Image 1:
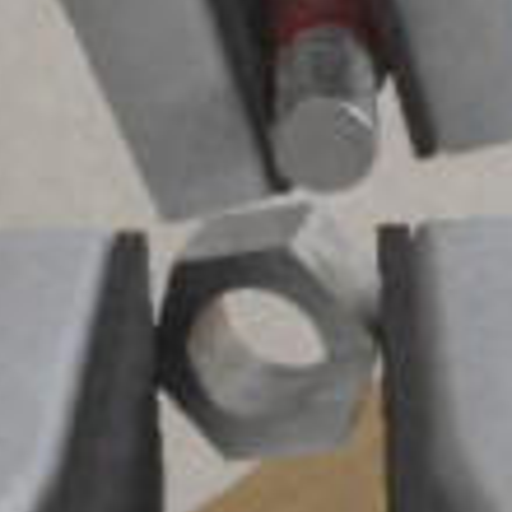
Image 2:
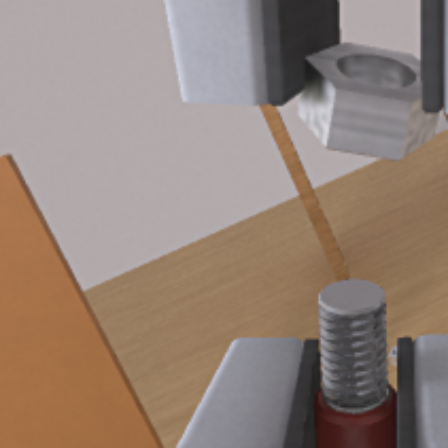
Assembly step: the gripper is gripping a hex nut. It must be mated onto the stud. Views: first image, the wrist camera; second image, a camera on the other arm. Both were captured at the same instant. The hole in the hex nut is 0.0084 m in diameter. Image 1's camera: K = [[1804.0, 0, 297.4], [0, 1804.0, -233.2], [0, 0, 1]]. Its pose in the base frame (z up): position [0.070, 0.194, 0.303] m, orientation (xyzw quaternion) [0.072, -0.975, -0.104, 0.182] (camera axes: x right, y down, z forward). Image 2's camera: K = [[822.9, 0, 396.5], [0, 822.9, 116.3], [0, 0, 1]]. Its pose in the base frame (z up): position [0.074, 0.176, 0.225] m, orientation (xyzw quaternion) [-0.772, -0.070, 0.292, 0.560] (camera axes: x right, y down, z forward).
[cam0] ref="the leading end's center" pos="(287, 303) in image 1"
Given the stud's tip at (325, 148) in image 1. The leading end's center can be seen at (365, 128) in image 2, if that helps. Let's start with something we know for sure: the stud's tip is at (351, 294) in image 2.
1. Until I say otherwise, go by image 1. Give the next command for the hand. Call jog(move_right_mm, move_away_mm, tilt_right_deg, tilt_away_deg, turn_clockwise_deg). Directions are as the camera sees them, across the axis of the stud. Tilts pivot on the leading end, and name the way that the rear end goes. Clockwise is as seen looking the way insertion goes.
jog(2.3, 0.1, 14, 6, 0)
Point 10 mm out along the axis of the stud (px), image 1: (325, 220)
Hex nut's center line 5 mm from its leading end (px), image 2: (373, 85)
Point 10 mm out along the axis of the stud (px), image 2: (348, 213)
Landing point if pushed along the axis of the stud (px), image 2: (370, 297)
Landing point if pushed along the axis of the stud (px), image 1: (294, 147)

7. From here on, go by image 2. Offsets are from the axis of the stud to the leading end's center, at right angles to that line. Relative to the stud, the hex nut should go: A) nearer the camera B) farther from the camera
B
